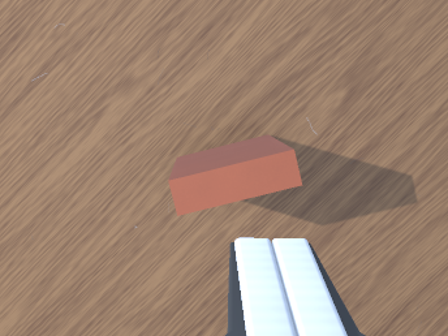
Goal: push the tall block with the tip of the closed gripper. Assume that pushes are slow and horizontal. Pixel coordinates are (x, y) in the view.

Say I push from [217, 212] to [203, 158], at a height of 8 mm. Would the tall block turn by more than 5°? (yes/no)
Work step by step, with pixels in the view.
In the view, it goes mostly up.
The center of mass is at [229, 169]. Projected to the push's height, it's at [226, 161].
The push's line passes left of the center of mass.
Pushing up, left of the center of mass, turns it clockwise.
Answer: yes
